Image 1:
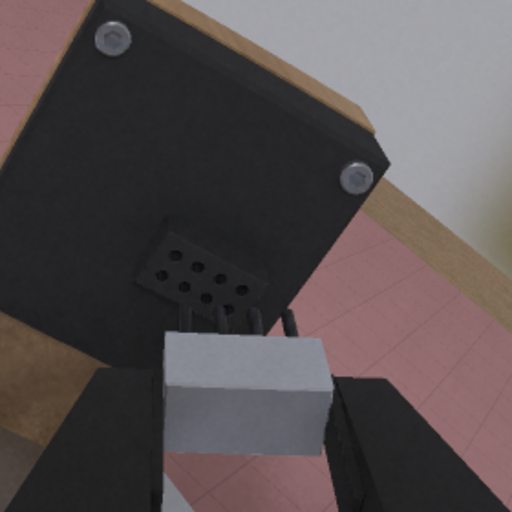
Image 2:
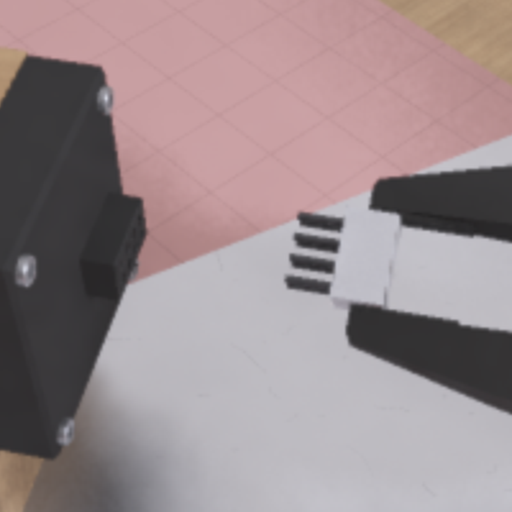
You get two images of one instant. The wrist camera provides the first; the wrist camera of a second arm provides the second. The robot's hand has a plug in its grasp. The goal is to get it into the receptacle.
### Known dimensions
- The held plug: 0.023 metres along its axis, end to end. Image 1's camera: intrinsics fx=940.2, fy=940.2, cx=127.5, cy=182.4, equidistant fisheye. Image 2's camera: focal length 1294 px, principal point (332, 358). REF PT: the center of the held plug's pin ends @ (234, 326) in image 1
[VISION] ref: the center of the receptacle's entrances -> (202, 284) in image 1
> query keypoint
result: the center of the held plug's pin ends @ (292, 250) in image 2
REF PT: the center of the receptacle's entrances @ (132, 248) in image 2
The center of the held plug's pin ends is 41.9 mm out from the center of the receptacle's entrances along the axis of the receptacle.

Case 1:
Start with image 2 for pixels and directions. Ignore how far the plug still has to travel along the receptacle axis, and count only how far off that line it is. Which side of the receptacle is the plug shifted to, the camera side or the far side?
The camera side, 15 mm.
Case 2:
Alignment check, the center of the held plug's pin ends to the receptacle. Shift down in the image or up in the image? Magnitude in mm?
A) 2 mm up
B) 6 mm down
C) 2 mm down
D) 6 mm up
B
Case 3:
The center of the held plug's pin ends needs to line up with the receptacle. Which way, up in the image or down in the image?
Down
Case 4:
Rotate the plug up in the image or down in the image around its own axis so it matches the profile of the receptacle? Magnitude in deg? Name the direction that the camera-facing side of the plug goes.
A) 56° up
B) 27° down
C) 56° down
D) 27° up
D
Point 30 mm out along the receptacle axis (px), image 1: (208, 370)
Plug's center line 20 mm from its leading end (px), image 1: (244, 406)
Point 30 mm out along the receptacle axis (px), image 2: (250, 268)
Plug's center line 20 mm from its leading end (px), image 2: (378, 263)
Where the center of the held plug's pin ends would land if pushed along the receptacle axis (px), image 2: (118, 221)
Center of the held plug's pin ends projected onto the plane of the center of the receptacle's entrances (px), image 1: (219, 210)
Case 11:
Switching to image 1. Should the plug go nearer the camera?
No
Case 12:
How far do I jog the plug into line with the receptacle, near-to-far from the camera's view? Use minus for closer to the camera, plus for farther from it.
+15 mm
